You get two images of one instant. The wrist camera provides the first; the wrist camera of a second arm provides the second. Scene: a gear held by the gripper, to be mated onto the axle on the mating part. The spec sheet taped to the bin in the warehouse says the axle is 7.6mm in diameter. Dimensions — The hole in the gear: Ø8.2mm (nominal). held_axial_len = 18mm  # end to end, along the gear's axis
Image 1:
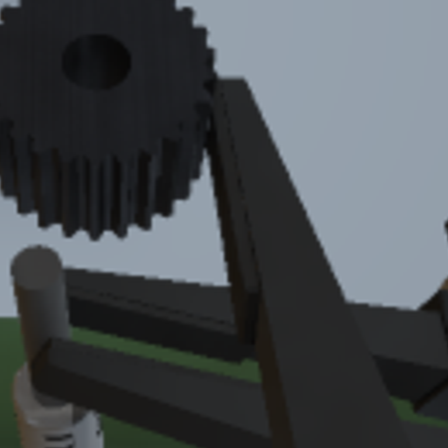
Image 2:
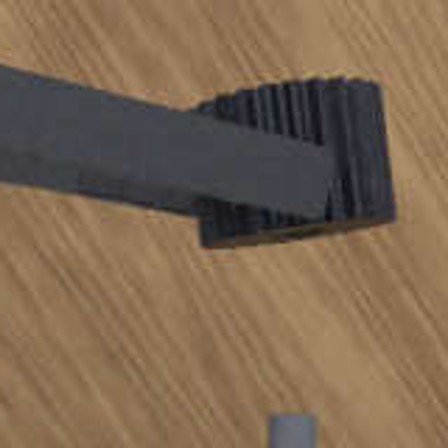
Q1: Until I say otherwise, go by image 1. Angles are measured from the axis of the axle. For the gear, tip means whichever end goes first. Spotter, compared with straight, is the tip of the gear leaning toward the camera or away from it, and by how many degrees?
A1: Away from the camera, 8°
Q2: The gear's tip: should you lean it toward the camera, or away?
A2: toward
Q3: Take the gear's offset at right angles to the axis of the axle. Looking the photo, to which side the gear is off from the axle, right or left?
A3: Right
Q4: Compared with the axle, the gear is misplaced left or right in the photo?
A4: Right
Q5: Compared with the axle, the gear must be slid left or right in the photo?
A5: Left
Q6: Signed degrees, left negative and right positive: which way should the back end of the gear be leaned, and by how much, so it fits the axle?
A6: -2°
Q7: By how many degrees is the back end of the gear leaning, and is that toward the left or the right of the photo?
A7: 2°, toward the right.
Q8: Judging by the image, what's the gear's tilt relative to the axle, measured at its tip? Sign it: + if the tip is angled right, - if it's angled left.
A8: -2°
